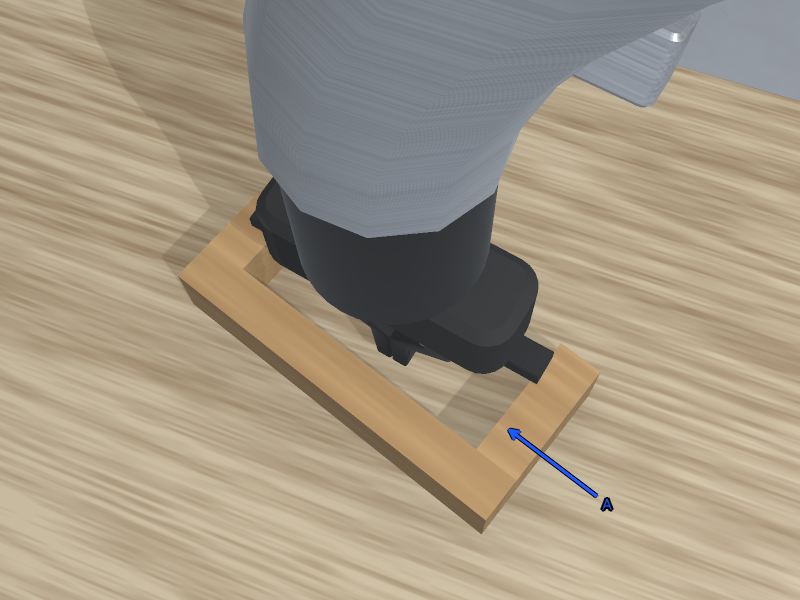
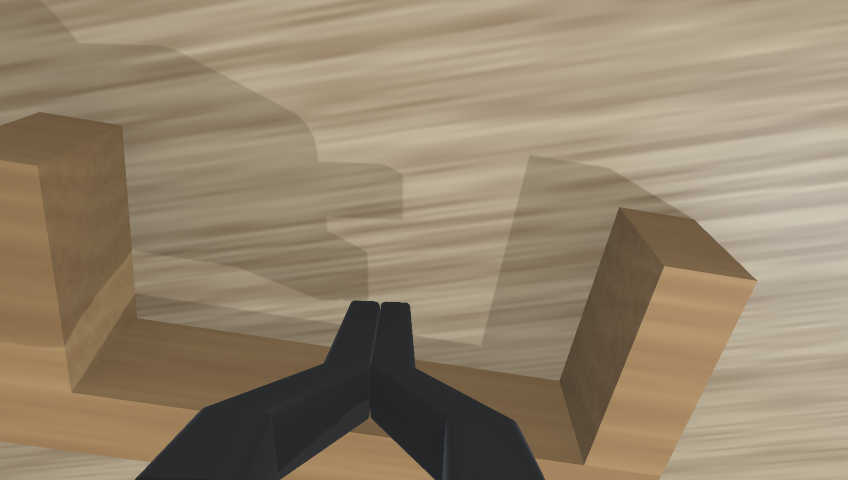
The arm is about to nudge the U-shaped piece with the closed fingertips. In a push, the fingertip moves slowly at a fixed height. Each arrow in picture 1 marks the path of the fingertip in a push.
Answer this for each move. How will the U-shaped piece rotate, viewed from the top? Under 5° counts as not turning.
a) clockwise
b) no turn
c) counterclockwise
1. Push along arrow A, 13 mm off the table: b
